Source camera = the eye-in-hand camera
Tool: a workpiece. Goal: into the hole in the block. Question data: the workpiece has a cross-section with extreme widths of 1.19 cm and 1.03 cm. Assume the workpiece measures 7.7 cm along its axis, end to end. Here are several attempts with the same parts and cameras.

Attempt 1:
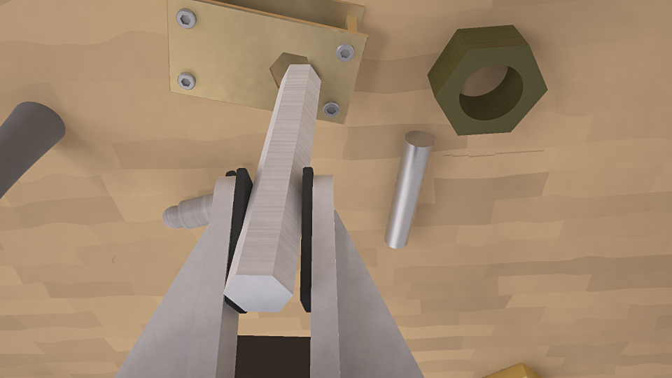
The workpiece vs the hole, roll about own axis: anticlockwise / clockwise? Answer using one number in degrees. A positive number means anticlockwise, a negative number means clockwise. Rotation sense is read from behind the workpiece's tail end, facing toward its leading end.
13.2
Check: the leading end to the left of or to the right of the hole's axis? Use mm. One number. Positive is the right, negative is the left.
3.1
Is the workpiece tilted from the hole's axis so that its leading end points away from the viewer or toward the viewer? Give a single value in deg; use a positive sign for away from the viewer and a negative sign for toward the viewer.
-0.6
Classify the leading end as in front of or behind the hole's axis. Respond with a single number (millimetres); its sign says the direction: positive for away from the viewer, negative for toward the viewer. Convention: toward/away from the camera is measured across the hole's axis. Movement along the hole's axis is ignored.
1.2
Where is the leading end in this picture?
[301, 80]
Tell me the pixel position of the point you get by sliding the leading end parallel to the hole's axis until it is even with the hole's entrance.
[301, 78]

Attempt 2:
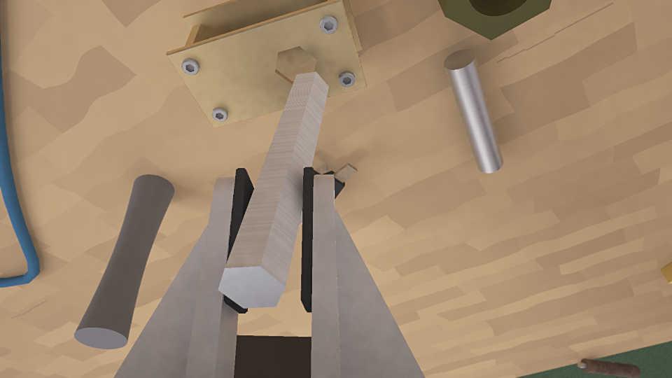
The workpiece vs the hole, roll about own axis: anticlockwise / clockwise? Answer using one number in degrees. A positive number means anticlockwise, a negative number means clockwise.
-7.1
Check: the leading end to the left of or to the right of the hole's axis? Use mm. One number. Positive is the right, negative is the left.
4.6
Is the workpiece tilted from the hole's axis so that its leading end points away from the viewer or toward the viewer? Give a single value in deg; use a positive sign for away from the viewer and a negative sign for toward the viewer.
8.0
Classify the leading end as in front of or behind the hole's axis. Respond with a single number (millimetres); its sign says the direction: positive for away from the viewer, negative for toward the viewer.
2.3
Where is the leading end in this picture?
[309, 88]
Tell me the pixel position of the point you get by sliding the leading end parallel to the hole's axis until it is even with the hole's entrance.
[310, 73]

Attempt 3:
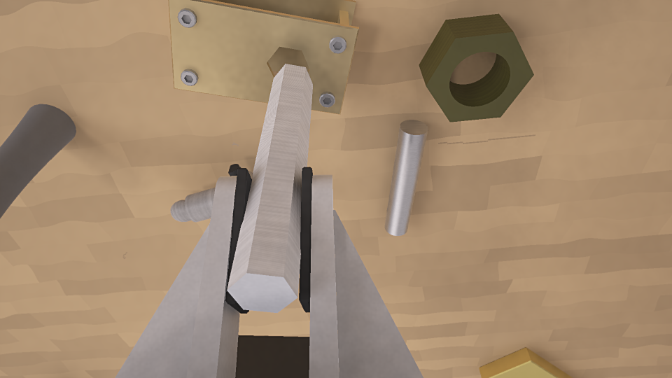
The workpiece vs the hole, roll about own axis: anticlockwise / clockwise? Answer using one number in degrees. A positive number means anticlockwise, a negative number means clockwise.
-0.2
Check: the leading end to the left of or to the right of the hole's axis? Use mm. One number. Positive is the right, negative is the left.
2.2
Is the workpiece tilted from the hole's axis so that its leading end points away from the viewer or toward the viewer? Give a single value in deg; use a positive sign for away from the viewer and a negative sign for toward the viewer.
0.0
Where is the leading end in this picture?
[293, 81]
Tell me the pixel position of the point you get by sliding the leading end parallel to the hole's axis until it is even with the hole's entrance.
[295, 67]

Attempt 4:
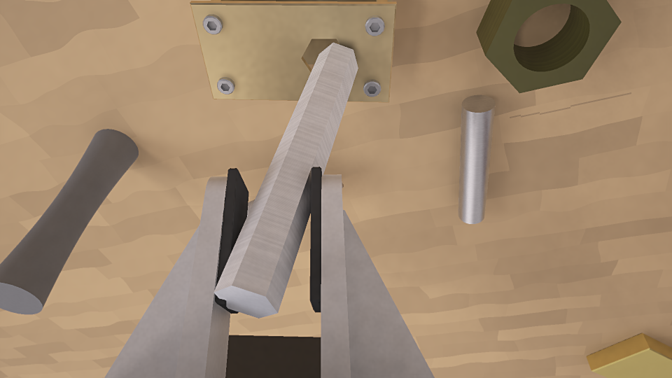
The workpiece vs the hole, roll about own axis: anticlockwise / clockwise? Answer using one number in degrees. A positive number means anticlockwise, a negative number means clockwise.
-16.4
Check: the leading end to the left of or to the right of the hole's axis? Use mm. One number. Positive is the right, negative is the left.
4.1
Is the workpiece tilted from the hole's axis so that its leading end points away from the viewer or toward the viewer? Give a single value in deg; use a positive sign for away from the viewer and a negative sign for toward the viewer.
-7.3
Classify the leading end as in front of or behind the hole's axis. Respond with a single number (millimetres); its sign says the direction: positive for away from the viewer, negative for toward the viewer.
-0.6
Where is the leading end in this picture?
[338, 61]
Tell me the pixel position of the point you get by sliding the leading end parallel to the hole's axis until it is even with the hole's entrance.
[338, 59]

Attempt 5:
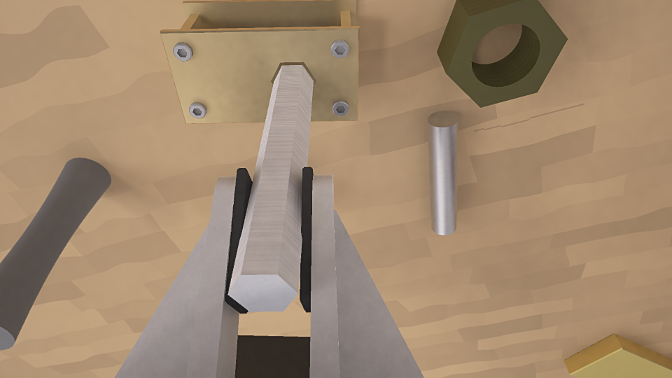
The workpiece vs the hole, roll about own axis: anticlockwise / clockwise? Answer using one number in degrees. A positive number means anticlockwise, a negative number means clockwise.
0.0
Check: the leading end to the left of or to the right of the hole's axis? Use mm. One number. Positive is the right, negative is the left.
0.0
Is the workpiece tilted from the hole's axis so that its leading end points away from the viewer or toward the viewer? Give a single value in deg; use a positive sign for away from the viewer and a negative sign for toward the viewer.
0.0
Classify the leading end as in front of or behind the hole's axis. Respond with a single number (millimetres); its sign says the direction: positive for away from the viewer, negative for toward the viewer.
0.0
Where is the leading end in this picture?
[293, 81]
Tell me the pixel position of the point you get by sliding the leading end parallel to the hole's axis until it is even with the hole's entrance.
[293, 81]

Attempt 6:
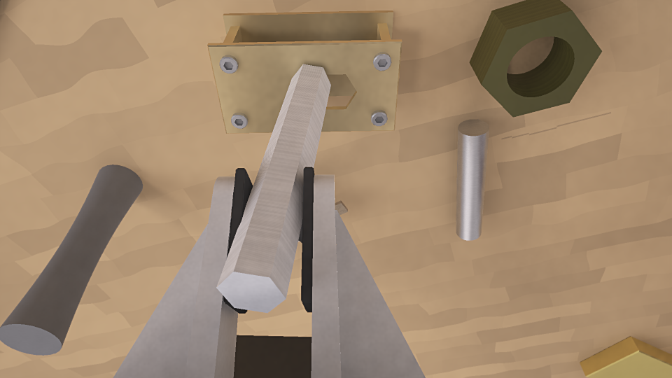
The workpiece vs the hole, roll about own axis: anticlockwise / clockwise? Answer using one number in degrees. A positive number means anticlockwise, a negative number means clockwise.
-8.8
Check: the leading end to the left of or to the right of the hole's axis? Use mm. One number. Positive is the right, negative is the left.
-7.2
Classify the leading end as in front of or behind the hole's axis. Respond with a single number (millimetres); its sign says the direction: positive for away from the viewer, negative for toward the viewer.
-3.8
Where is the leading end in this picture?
[311, 81]
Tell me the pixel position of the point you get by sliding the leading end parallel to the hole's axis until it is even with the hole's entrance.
[311, 80]

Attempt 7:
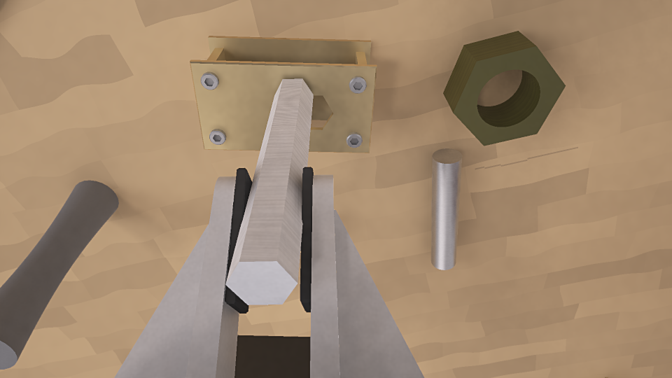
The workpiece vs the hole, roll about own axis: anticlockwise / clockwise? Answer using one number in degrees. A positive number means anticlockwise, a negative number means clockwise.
2.8
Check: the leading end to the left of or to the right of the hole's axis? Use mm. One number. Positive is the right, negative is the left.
-6.2
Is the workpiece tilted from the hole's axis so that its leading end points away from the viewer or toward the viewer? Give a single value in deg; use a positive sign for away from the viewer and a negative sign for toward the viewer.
0.0
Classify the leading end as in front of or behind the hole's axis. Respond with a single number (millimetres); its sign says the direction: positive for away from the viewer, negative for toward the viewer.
-5.9
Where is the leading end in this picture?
[293, 95]
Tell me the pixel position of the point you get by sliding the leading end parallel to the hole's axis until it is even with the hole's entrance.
[294, 93]

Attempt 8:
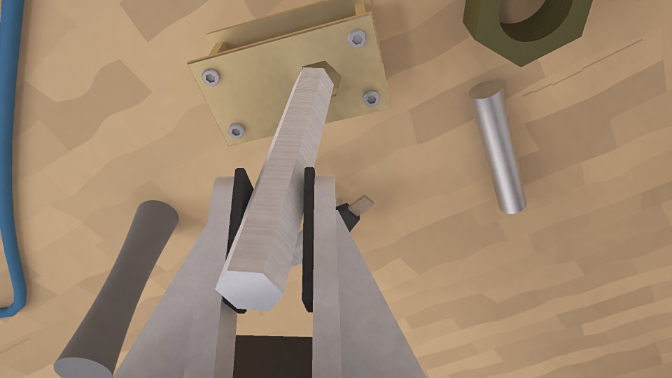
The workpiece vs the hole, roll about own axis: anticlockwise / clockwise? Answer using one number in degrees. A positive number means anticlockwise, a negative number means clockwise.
-14.1
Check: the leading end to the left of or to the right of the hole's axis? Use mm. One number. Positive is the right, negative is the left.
-1.5
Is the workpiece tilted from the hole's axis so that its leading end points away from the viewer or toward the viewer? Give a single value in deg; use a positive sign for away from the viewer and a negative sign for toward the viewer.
-2.0
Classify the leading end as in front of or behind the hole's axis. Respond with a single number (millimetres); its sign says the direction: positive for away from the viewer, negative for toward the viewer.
0.5
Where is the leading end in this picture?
[314, 83]
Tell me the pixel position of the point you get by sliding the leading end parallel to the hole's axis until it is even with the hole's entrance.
[314, 82]
